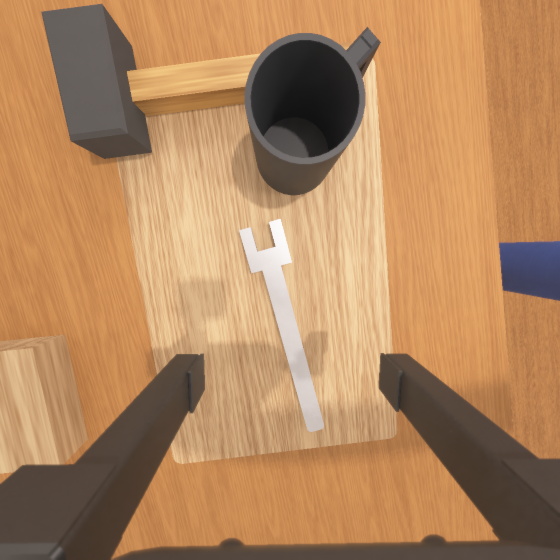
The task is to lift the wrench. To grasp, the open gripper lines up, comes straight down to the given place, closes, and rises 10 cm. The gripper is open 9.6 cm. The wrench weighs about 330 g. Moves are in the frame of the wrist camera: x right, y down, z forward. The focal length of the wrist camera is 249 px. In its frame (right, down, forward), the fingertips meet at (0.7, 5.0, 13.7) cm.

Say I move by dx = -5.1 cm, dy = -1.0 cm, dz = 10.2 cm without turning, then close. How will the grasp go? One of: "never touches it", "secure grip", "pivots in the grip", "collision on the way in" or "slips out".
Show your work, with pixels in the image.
Open fingertips: (183, 321) and (284, 321)
Their height above the table: 0.4 cm
Way in: a finger hits the wrench at (285, 313).
Answer: collision on the way in

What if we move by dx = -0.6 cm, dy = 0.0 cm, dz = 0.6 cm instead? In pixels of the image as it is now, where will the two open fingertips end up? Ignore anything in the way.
(198, 367) and (365, 366)

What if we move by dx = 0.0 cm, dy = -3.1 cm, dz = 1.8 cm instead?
(213, 310) and (367, 310)

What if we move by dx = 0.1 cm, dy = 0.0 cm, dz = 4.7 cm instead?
(225, 347) and (355, 347)

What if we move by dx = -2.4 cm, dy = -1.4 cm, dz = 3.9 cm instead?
(187, 331) and (323, 331)

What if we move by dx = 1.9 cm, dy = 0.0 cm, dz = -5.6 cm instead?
(212, 434) and (505, 432)

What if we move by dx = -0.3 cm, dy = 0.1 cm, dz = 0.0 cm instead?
(199, 373) and (373, 373)

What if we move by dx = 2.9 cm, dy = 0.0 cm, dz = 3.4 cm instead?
(262, 353) and (401, 352)

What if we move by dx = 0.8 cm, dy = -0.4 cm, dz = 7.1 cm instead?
(240, 335) and (354, 335)
